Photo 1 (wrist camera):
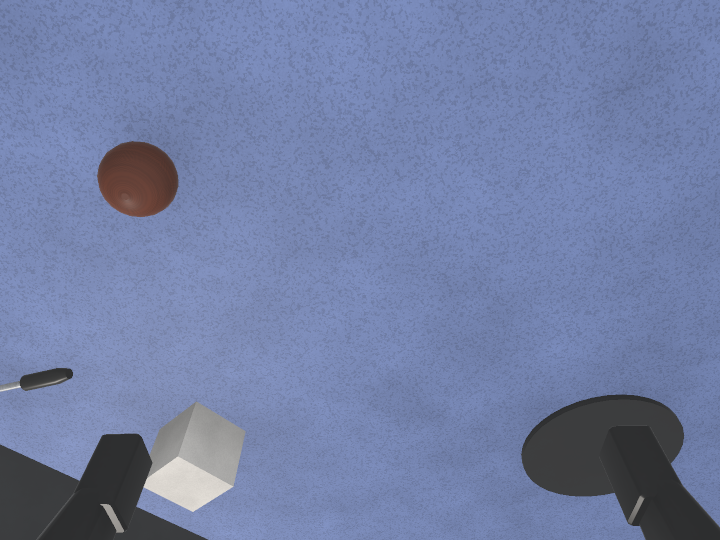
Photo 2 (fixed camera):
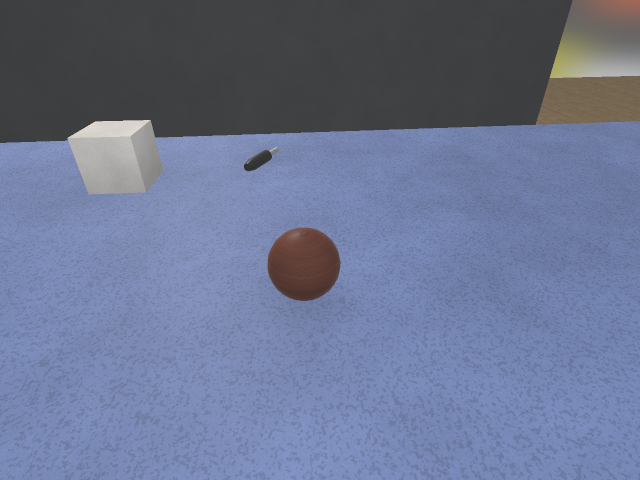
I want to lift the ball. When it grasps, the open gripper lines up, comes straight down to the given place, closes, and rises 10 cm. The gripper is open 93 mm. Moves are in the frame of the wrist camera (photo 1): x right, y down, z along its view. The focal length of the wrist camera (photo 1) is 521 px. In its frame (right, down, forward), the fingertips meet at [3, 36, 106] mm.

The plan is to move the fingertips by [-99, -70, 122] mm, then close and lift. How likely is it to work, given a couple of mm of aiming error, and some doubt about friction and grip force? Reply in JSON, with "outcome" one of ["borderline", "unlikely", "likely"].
{"outcome": "likely"}

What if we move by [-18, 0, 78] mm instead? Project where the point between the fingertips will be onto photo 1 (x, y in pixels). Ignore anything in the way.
[317, 370]

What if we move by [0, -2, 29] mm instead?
[370, 400]
